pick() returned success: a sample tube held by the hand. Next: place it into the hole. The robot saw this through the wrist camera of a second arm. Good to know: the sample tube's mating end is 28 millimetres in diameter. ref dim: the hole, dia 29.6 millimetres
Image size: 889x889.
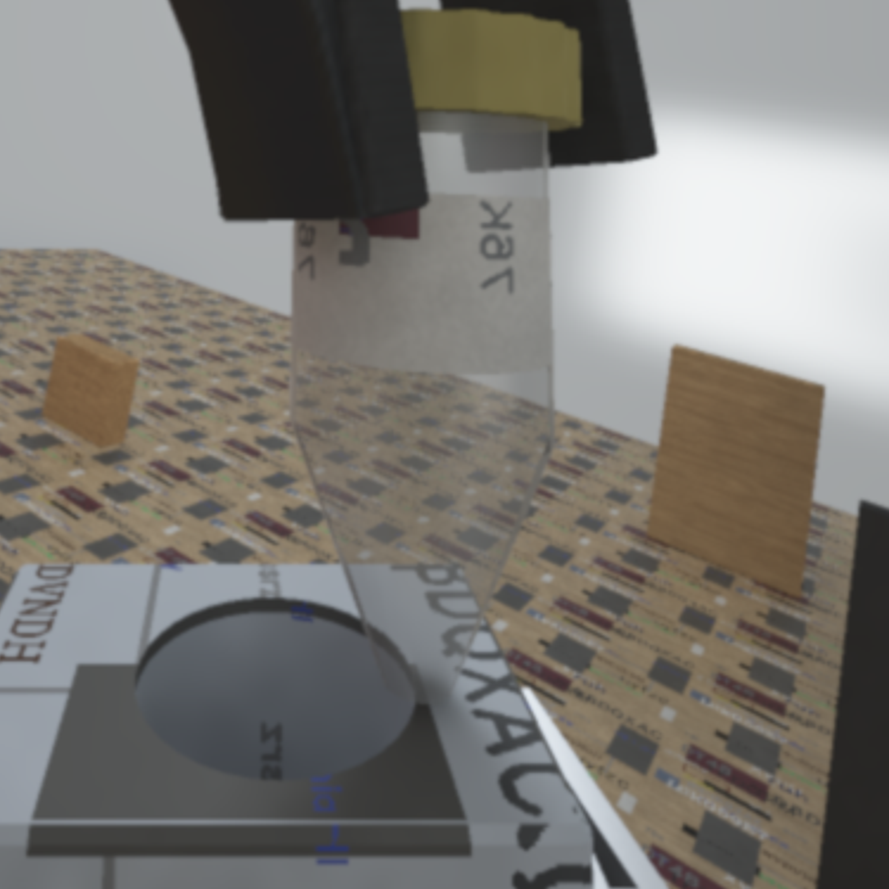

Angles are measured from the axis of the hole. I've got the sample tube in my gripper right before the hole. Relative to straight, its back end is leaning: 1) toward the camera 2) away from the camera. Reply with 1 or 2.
2
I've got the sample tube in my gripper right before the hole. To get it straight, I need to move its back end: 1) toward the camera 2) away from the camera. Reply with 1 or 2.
1
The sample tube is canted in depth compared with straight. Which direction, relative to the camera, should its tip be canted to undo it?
Away from the camera
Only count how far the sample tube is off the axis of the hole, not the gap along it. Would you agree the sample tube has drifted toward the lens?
Yes
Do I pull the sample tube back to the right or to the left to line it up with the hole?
left
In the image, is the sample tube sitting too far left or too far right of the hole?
Right
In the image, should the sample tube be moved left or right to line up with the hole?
Left
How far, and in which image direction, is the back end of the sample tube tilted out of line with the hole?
1.7° to the right
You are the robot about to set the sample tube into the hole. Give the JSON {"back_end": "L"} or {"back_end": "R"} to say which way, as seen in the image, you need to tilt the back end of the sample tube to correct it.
{"back_end": "L"}
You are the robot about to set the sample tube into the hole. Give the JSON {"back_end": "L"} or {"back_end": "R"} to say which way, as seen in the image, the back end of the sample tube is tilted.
{"back_end": "R"}
